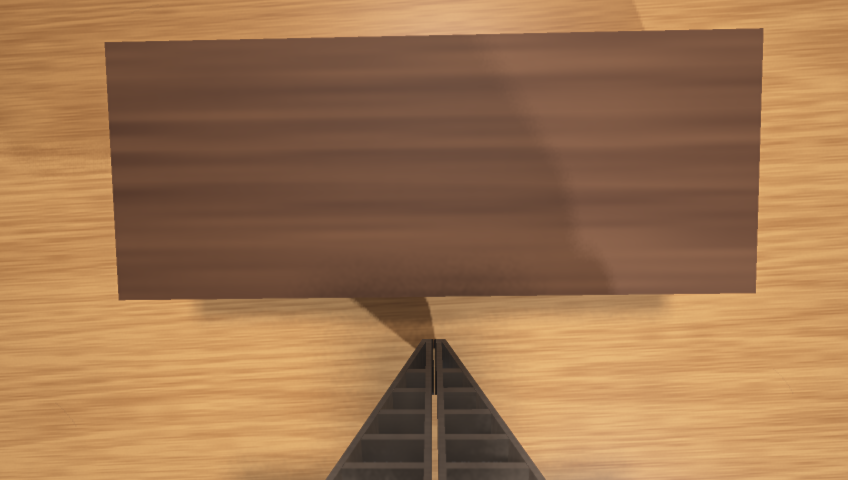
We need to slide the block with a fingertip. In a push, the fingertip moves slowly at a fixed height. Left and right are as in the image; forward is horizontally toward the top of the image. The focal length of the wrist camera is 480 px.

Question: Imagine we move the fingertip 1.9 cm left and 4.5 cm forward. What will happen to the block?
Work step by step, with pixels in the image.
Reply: The push goes from [433, 352] to [375, 213].
In the image, it goes mostly up.
The center of mass is at [431, 175].
The push's line passes left of the center of mass.
Pushing up, left of the center of mass, turns it clockwise.
Answer: It slides, and turns clockwise by about 15° (seen from above).
